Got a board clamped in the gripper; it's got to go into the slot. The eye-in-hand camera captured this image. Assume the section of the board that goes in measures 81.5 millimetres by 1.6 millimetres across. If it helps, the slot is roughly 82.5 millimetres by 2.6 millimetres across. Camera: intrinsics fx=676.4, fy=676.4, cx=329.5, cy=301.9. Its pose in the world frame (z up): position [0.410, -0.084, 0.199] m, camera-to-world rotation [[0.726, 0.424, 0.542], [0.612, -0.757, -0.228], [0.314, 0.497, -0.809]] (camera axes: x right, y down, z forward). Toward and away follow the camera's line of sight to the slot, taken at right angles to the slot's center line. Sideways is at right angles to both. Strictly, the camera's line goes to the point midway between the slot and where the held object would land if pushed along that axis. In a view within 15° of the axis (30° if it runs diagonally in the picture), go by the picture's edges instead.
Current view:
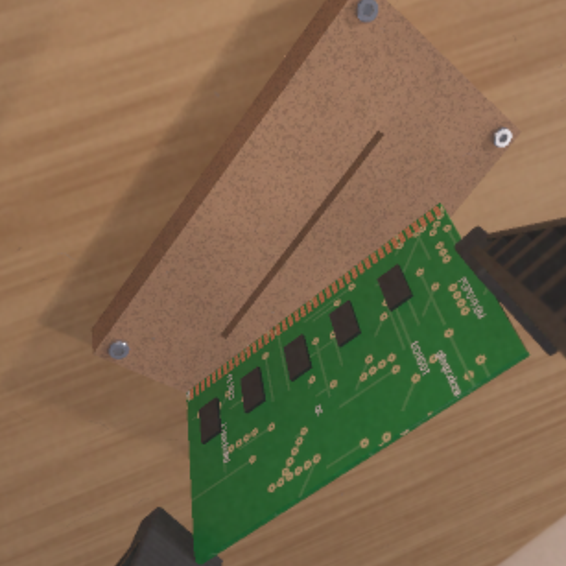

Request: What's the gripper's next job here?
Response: Tilt the board's back end 10.4° to the right and 5.4° nearer to the camera, pivoting on its leading end. Roll it 8.9° anticlockwise, as seen from its back end. Move the board 7.7 mm to the right and 11.2 mm further from the camera. Then push it straight in.
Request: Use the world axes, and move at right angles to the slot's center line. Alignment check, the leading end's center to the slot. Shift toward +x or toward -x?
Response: +x
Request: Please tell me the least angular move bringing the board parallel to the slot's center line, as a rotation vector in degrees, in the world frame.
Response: [-12, -1, 0]
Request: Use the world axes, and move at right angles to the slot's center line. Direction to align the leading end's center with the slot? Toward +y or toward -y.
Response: +y
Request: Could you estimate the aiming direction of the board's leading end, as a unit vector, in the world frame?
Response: [-0.01, 0.20, -0.98]
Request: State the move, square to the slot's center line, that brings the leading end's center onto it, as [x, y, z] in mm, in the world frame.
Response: [13.4, 2.5, 0.0]
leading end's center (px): [305, 305]
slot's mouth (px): [298, 239]
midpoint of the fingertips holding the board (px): [330, 414]
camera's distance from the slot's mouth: 21.3 cm
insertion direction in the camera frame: [-0.31, -0.50, 0.81]
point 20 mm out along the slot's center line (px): [317, 268]
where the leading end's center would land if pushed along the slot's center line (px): [260, 225]
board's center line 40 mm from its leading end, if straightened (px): [363, 406]
